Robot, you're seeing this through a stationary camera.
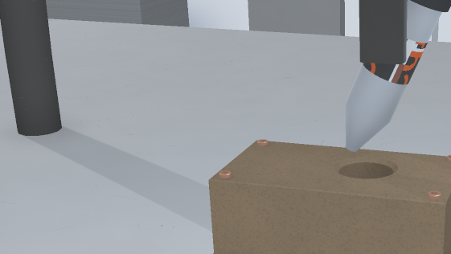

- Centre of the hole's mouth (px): [366, 167]
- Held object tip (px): [351, 148]
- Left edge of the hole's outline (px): [338, 167]
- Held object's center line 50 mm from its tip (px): [397, 46]
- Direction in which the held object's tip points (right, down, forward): [-0.36, 0.81, 0.47]
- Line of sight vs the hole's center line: 70°
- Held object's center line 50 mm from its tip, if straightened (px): [351, 34]
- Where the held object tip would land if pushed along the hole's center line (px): [350, 166]
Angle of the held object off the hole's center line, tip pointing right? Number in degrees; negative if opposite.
-23
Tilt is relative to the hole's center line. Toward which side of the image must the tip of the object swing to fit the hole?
Right
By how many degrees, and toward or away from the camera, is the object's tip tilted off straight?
5 degrees, away from the camera.
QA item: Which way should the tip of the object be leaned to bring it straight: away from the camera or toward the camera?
The tip should be leaned 5° toward the camera.
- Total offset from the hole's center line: 0.7 cm
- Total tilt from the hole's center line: 23°
